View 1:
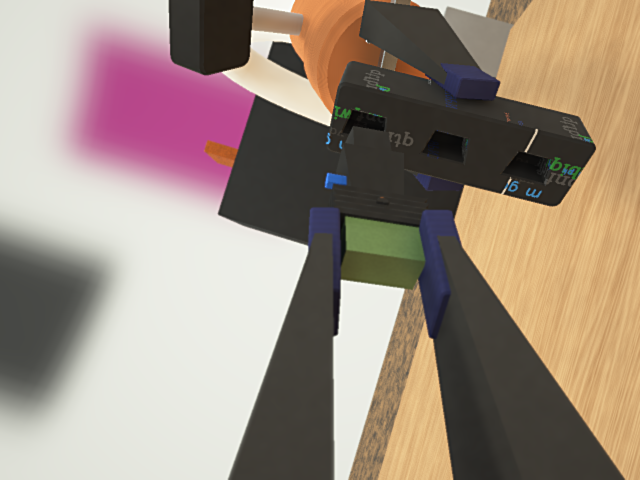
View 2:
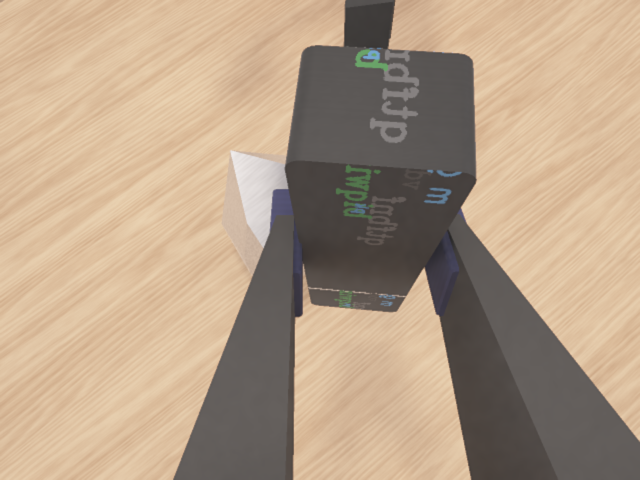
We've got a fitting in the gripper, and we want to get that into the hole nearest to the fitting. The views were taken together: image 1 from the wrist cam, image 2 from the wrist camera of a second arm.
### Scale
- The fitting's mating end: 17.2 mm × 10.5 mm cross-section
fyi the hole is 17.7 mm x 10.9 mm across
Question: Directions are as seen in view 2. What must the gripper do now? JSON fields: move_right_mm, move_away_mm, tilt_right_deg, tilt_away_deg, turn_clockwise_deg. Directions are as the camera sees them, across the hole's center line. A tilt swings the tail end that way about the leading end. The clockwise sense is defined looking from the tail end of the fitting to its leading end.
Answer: {"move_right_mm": 3.9, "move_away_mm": -1.5, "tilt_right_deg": -1, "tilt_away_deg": -10, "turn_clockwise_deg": -1}
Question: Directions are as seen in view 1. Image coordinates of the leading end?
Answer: x=367, y=140
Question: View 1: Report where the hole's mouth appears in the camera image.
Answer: x=365, y=126
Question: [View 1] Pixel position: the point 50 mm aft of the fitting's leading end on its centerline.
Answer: x=376, y=230
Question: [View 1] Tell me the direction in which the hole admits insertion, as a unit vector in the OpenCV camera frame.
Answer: [0.19, -0.64, 0.75]
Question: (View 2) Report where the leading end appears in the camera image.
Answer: x=366, y=35
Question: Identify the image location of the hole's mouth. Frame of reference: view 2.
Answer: x=380, y=98
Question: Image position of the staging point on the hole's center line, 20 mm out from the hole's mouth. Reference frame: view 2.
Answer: x=385, y=24
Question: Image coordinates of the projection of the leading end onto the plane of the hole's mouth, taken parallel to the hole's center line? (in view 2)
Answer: x=361, y=102
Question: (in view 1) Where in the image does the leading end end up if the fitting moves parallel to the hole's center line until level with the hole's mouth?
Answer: x=371, y=119
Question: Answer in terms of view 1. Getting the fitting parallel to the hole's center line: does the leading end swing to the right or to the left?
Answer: right
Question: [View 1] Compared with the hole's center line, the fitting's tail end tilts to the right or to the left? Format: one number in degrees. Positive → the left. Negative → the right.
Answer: -9.8
